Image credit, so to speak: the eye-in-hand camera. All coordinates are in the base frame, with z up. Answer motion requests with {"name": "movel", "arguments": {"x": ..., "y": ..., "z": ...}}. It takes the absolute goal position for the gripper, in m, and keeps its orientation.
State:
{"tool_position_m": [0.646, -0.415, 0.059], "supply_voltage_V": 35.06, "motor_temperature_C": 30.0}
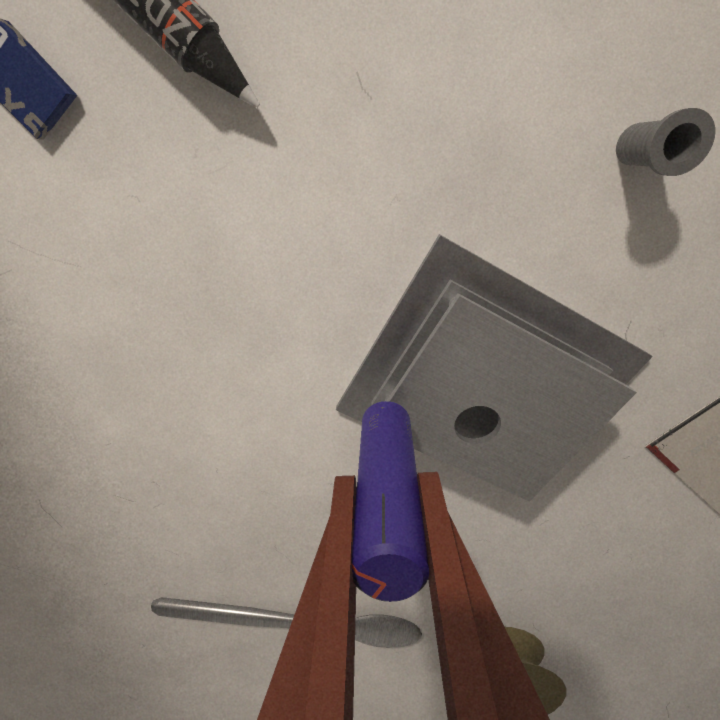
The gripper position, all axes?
[0.646, -0.415, 0.059]
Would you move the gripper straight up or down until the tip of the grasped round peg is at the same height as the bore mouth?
{"name": "movel", "arguments": {"x": 0.646, "y": -0.415, "z": 0.051}}
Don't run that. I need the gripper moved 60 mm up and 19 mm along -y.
{"name": "movel", "arguments": {"x": 0.646, "y": -0.434, "z": 0.119}}
